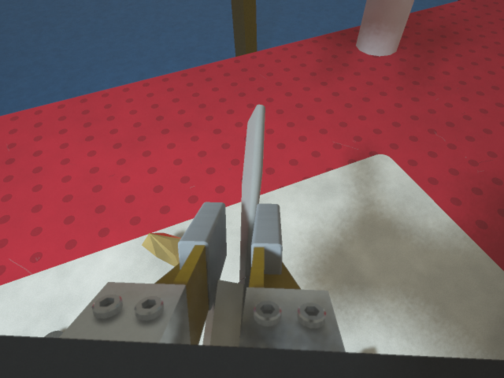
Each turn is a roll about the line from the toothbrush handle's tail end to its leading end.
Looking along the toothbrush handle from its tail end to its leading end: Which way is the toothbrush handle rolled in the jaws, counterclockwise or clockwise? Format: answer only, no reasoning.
Clockwise
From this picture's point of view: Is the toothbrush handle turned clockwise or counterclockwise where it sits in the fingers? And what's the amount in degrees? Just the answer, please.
24.9° clockwise
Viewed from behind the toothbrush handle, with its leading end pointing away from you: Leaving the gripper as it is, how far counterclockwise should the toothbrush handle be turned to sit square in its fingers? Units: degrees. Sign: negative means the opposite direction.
24.9
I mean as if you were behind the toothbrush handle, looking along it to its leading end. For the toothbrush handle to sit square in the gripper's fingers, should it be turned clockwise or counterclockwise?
Counterclockwise
